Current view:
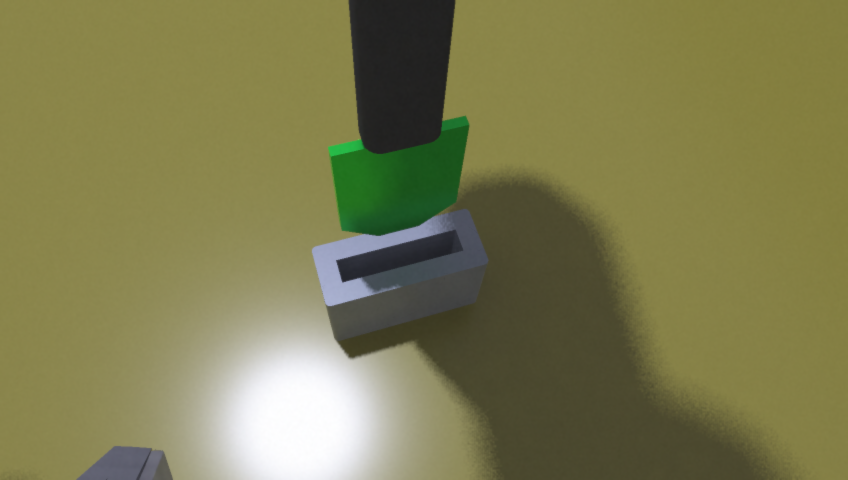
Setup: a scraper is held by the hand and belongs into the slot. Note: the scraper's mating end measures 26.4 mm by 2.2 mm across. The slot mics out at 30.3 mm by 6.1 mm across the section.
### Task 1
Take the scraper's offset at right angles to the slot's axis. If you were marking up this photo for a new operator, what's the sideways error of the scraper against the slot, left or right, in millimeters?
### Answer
Left, 0.6 mm
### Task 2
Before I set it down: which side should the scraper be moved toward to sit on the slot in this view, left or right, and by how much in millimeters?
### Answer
Right, 0.6 millimeters
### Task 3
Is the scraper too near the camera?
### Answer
No
